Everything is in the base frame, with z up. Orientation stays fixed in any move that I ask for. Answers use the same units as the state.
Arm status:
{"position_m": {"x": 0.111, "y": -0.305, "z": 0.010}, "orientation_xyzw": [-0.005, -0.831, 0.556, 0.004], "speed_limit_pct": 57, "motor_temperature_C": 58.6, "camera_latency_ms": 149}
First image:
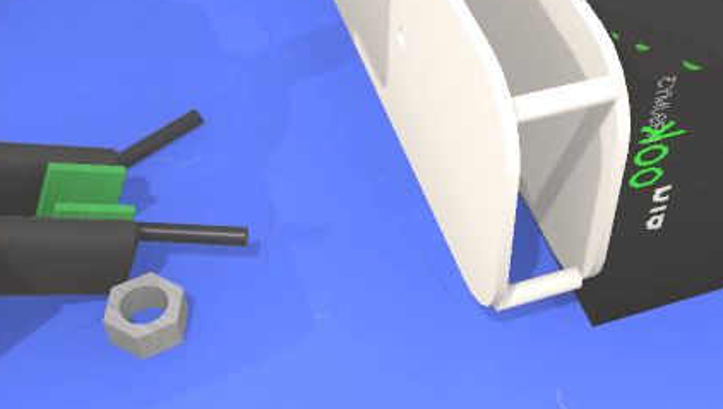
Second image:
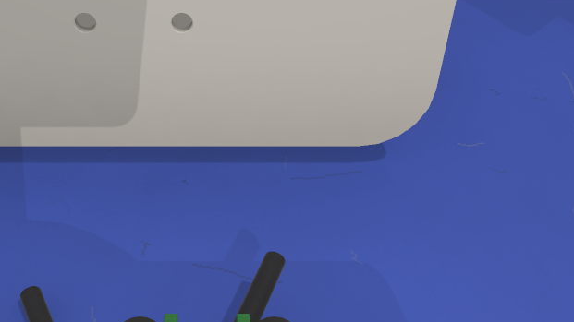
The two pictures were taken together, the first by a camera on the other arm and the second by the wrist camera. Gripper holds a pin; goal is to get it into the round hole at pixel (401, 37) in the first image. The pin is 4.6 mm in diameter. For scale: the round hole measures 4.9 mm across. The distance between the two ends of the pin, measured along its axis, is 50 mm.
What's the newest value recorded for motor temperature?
58.6 C
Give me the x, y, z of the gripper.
{"x": 0.111, "y": -0.305, "z": 0.010}
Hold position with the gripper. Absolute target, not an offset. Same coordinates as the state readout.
{"x": 0.111, "y": -0.305, "z": 0.010}
